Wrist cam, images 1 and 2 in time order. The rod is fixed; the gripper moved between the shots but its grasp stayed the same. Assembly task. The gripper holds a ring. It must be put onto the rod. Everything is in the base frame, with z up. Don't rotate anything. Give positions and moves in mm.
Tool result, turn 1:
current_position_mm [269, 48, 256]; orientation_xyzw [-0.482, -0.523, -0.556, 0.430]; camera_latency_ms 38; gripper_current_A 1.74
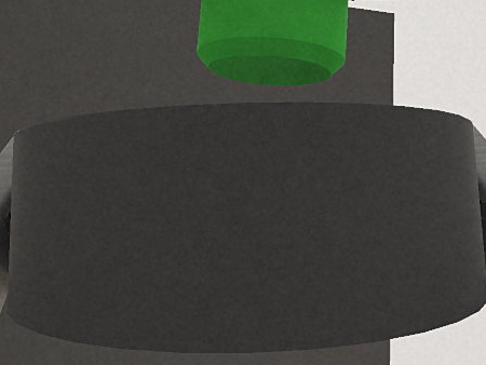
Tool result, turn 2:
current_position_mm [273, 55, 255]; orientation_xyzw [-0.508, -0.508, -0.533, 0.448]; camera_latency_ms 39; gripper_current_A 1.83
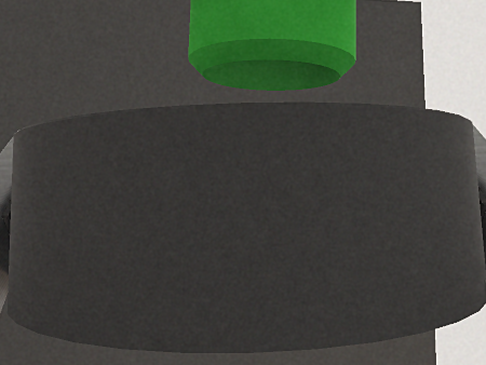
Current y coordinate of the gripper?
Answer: 55
